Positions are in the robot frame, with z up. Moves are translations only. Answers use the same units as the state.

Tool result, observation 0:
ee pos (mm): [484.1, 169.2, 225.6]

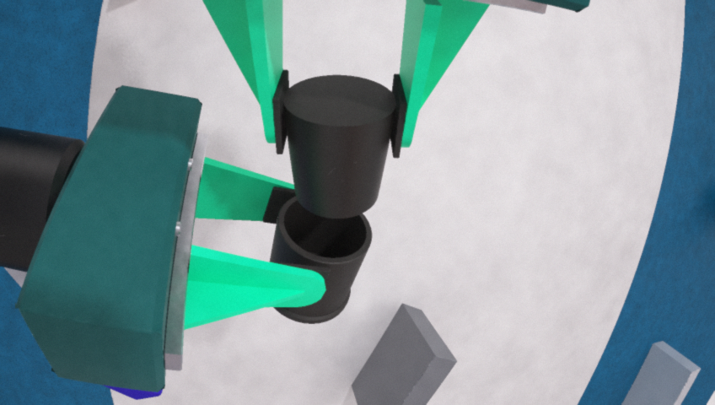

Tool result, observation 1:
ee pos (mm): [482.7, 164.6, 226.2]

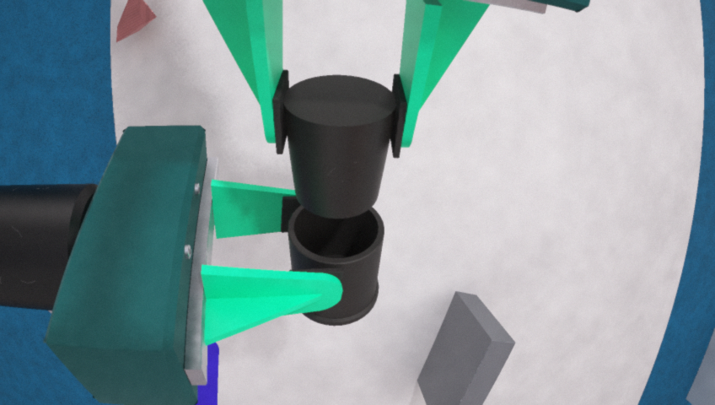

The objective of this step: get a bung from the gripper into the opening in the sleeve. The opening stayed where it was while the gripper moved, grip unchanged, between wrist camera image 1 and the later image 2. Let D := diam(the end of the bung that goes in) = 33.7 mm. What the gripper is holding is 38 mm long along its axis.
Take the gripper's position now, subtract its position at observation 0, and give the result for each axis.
[-1.4, -4.6, 0.6]
